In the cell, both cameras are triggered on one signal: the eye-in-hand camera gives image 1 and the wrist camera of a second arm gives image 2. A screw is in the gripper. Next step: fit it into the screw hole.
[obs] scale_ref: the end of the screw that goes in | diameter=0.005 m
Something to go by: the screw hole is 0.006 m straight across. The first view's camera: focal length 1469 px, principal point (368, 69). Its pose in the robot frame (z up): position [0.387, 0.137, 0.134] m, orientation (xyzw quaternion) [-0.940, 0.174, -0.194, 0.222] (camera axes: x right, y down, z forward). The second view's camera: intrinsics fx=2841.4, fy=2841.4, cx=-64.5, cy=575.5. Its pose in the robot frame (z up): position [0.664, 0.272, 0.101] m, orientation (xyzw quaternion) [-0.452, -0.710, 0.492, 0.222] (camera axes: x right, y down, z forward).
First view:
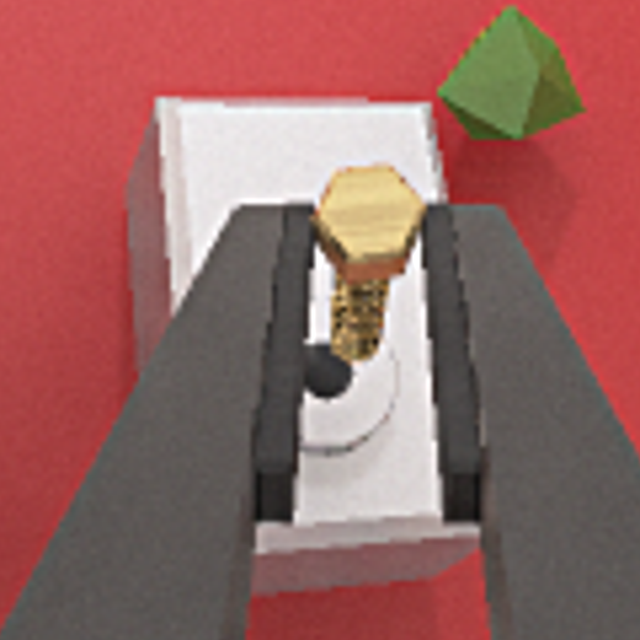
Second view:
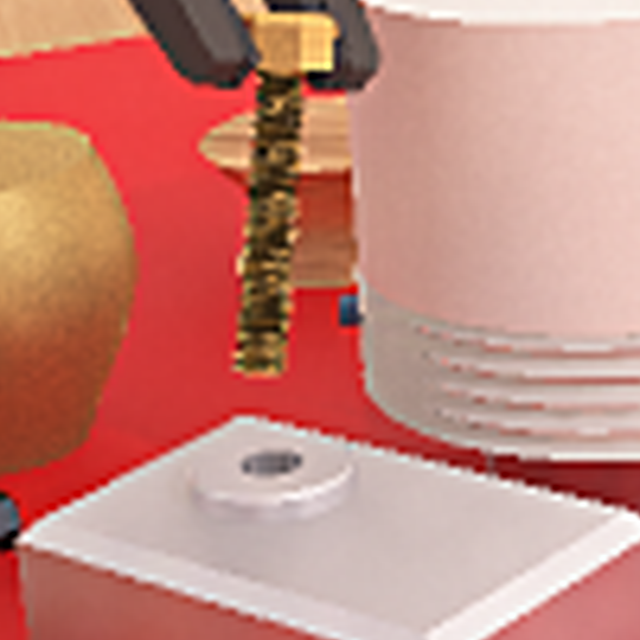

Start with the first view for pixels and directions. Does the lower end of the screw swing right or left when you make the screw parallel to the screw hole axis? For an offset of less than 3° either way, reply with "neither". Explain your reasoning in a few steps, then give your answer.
Lower end at (354, 339)
30 mm back along its center line: (368, 221)
If it were straight, that would be at (461, 210)
The difference has a component of 89.9 px left
At about 12.24 px/mm, that's 89.9 / 12.24 = 7.3 mm
Its back end leans asin(7.3 / 30) = 14° that way, so its lower end points right
=> left
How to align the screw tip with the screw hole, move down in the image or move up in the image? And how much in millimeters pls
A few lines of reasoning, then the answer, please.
Lower end at (354, 339), screw hole at (324, 370)
Gap along the axis ≈ 9.5 mm
Pushed straight in, it lands at (328, 370)
Its miss has a component of 0.0 px down in the image
Scale that way ≈ 9.63 px/mm
Offset = 0.0 / 9.63 = 0.0 mm
=> 0.0 mm
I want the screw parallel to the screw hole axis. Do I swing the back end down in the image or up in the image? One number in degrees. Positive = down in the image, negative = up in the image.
-3
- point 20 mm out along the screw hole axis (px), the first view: (383, 298)
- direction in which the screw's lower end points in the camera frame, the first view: [-0.04, 0.46, 0.89]
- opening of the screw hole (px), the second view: (271, 463)
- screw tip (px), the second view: (259, 370)
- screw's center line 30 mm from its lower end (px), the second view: (284, 40)
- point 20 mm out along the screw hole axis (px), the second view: (253, 261)
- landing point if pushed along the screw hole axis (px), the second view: (268, 464)
